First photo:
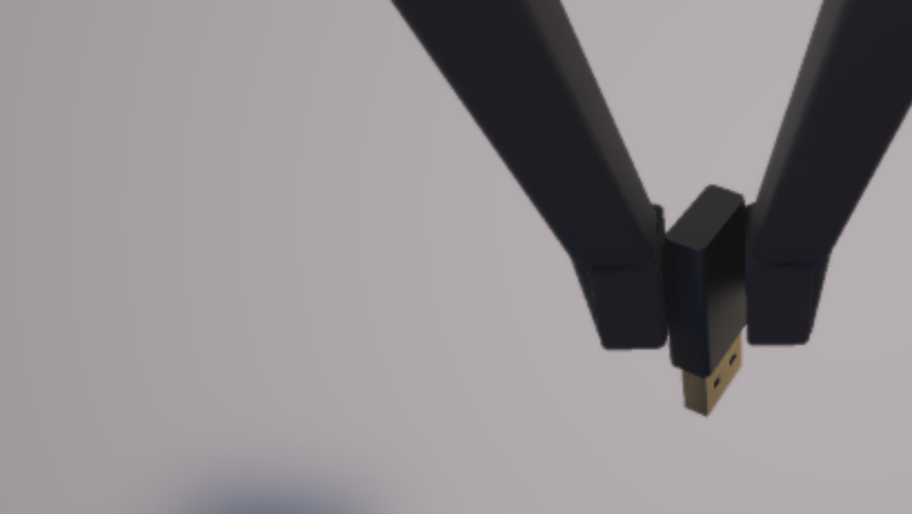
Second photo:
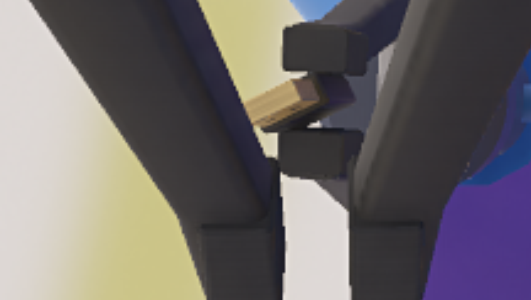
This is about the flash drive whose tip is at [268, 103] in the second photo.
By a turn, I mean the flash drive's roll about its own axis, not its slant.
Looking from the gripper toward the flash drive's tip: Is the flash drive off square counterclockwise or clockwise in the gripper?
clockwise

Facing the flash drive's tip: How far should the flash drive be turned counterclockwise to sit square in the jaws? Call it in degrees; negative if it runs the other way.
-28

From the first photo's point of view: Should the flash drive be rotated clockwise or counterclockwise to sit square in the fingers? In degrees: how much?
counterclockwise, 28°
